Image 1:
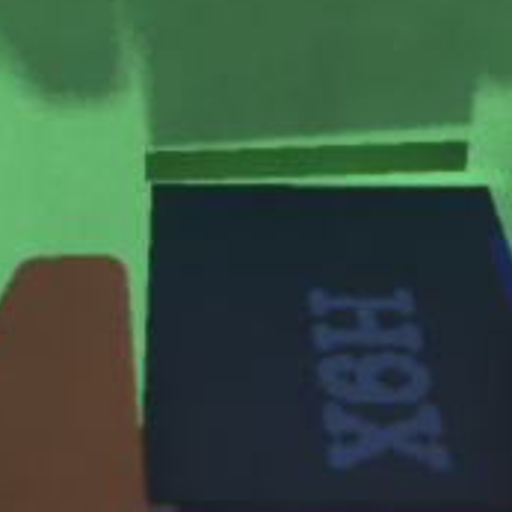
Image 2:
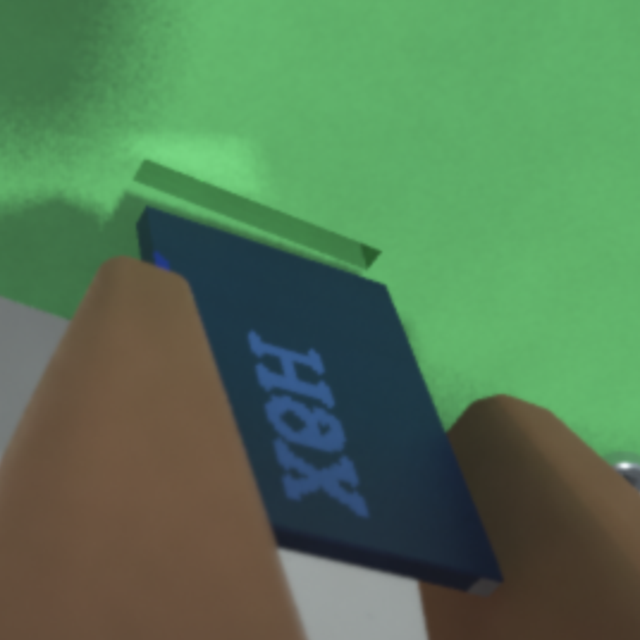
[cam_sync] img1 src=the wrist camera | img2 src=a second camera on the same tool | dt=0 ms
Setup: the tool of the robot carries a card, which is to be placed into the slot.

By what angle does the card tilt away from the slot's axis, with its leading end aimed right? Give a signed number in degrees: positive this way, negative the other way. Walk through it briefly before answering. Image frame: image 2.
Leading end at (264, 253)
30 mm back along its center line: (342, 531)
If it were straight, that would be at (299, 538)
The difference has a component of 44.1 px right
At about 15.11 px/mm, that's 44.1 / 15.11 = 2.9 mm
Its back end leans asin(2.9 / 30) = 6° that way, so its leading end points left
Answer: -6

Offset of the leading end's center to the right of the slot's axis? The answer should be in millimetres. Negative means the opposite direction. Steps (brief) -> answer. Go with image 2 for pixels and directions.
Leading end at (264, 253), slot at (260, 216)
Gap along the axis ≈ 5.3 mm
Pushed straight in, it lands at (260, 216)
Its miss has a component of 0.1 px left
Scale that way ≈ 11.07 px/mm
Offset = 0.1 / 11.07 = 0.0 mm
Answer: 0.0

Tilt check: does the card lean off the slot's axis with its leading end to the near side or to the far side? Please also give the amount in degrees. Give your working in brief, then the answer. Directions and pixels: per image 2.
If it were straight, the card would be seen about 40° from end-on
It's seen about 40° from end-on
Its back end leans 40 - 40 = 0°
Answer: 0°
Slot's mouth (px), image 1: (306, 161)
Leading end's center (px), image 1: (317, 195)
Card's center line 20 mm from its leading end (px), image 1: (344, 373)
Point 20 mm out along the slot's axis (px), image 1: (354, 307)
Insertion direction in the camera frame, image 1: [-0.03, -0.46, 0.89]
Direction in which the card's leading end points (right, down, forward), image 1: [0.05, -0.52, 0.85]
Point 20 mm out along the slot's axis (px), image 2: (279, 374)
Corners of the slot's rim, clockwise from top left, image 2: (144, 158), (382, 251), (367, 270), (132, 180)
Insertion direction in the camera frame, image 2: [0.02, -0.65, 0.76]
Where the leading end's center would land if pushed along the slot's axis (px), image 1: (306, 161)
